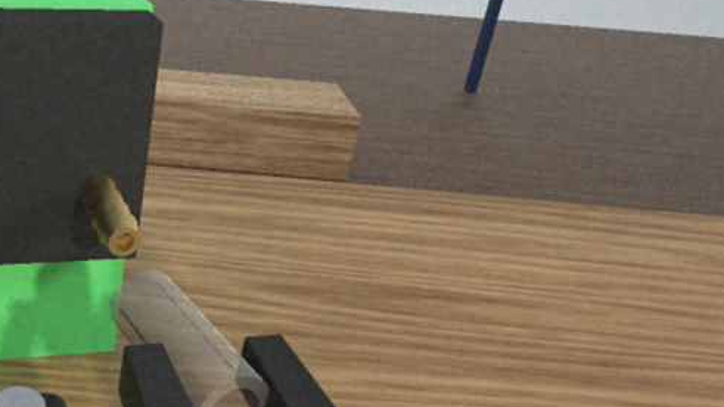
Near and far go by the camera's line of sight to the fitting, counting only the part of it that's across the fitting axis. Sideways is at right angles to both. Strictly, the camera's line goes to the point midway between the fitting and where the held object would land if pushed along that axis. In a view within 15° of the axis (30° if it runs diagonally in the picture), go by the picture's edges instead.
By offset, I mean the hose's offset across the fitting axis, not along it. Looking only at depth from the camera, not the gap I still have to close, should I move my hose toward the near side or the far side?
Toward the near side.
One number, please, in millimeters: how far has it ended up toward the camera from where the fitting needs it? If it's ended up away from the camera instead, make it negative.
-4.6 mm
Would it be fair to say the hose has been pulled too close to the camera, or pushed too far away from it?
pushed
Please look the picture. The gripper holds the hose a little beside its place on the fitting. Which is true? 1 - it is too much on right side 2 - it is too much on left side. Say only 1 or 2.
2
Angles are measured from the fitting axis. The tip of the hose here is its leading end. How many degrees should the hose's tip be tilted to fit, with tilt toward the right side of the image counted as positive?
8°
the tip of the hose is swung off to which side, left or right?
left
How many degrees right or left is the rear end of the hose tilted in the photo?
8° right.
